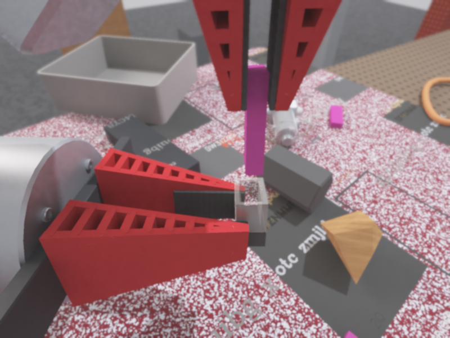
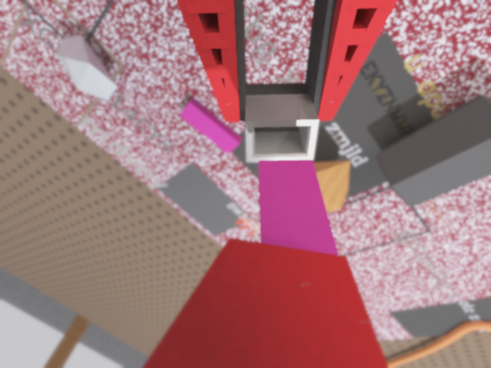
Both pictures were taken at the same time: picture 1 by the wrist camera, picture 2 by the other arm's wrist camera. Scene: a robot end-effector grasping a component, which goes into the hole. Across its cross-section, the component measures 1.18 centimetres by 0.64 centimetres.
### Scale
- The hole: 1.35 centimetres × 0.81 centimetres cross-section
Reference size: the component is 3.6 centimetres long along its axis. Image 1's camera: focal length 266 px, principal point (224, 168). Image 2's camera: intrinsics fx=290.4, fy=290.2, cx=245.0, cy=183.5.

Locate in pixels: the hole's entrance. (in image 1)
(250, 190)
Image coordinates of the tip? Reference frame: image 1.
(252, 166)
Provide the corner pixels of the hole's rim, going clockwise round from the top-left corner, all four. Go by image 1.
(239, 181), (258, 180), (262, 200), (241, 200)
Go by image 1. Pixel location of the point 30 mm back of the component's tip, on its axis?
(255, 89)
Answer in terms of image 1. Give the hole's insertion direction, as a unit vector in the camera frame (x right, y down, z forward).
[0.03, 0.84, 0.54]
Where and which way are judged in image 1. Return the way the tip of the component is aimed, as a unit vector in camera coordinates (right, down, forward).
[0.02, 0.84, 0.54]
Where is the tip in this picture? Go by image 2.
(284, 171)
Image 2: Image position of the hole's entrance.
(280, 142)
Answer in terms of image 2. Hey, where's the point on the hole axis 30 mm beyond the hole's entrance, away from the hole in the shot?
(294, 233)
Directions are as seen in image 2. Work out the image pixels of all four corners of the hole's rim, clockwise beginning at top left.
(254, 128), (308, 127), (305, 154), (254, 155)
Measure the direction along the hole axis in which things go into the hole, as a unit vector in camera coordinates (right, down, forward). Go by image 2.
[0.01, -0.65, 0.76]
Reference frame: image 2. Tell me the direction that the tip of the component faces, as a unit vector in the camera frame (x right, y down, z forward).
[0.01, -0.65, 0.76]
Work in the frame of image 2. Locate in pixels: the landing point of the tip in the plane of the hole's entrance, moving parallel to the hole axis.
(280, 144)
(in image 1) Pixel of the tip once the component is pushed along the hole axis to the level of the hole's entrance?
(252, 190)
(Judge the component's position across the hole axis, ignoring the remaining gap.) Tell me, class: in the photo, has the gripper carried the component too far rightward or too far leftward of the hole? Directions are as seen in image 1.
It has carried it too far rightward.
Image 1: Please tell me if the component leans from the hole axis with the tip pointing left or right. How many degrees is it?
0 degrees
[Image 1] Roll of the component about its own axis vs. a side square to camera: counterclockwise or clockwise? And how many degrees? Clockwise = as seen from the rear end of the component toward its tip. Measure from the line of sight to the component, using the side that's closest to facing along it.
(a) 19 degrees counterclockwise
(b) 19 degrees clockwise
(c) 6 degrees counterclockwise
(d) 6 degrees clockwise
c
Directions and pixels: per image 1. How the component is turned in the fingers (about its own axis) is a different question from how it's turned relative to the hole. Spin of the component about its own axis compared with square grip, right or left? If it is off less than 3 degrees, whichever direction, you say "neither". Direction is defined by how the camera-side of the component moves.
neither
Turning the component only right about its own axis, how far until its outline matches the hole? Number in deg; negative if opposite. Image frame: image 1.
0
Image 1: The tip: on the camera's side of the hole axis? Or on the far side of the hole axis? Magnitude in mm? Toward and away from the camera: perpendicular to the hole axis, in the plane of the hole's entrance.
Far side, 0.1 mm
